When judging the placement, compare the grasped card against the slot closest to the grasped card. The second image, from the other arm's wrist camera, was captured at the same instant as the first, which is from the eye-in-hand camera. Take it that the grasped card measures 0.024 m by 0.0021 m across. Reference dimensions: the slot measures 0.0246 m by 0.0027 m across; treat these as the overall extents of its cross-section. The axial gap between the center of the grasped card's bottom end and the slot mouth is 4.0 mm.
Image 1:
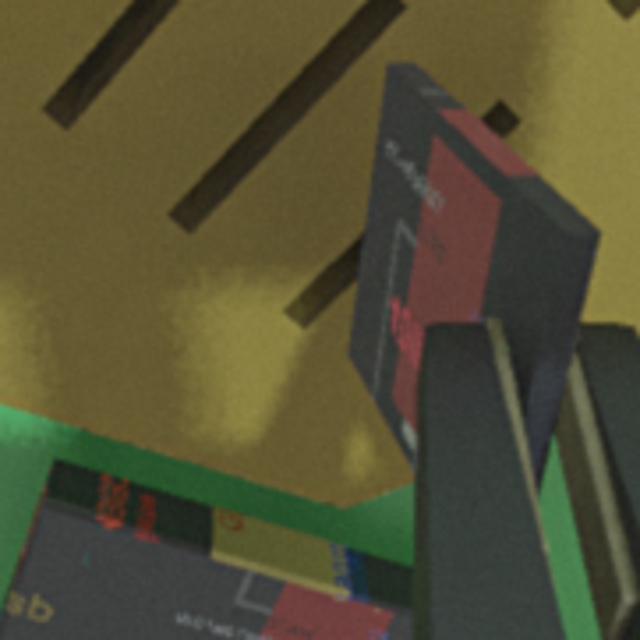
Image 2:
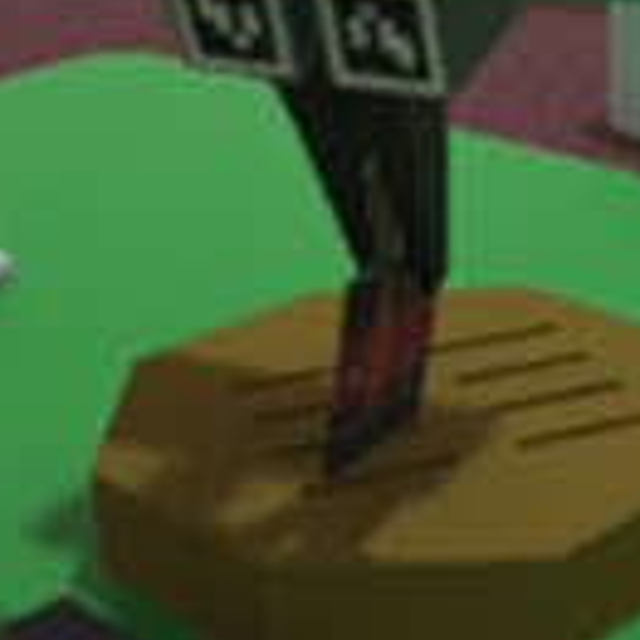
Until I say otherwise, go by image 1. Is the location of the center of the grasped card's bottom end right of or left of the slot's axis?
left
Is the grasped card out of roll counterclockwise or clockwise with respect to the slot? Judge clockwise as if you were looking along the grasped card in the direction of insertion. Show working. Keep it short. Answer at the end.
Across its leading end, its midline runs from (365, 216) to (391, 216)
Matched to the slot, that would run from (369, 208) to (387, 223)
So it's rolled about 38° counterclockwise
So: counterclockwise
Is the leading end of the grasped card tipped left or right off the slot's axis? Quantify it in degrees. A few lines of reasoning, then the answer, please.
Leading end at (378, 216)
30 mm back along its center line: (526, 413)
If it were straight, that would be at (426, 410)
The difference has a component of 97.2 px right
At about 17.7 px/mm, that's 97.2 / 17.7 = 5.5 mm
Its back end leans asin(5.5 / 30) = 11° that way, so its leading end points left
So: 11 degrees left
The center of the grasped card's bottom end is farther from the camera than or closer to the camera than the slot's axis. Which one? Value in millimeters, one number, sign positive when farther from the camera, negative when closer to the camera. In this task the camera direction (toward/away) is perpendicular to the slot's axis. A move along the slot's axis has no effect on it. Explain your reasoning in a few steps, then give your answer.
Image 1: leading end at (378, 216), slot at (397, 220)
Image 2: leading end at (371, 443), slot at (379, 475)
Let g be the gap along the axis, d the offset away from image 1's camera, and s the offset to the right in image 1
s ≈ -1.4 mm
In image 1 it looks -0.7 mm out along the axis: 0.38 g + 0.92 d + 0.02 s = -0.7
In image 2 it looks 4.7 mm out along the axis: 0.88 g - 0.46 d - 0.1 s = 4.7
Solving: g = 3.9 mm, d = -2.4 mm
So: -2.4
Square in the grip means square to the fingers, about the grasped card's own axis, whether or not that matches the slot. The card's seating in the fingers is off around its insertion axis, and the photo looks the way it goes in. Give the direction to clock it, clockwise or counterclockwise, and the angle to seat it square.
counterclockwise, 5°
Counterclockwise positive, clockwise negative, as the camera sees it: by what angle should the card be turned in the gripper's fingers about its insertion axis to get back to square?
5°
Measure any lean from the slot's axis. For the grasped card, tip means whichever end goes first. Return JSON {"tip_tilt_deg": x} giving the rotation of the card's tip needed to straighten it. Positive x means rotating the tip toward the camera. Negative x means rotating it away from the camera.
{"tip_tilt_deg": -4}
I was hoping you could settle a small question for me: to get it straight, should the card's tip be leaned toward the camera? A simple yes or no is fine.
No
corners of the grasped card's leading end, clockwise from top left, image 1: (386, 60), (413, 61), (371, 353), (346, 353)
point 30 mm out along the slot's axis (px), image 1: (448, 404)
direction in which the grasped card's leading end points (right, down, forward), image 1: [-0.20, -0.51, 0.84]
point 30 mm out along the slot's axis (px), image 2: (369, 288)
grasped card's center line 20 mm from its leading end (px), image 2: (388, 328)
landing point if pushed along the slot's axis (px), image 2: (373, 467)
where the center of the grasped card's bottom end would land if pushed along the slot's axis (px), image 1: (373, 197)
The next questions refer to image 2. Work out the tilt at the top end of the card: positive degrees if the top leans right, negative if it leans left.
+9°
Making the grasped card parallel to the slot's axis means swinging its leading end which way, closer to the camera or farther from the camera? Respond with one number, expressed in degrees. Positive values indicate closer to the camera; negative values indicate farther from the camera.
+6
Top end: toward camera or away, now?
toward
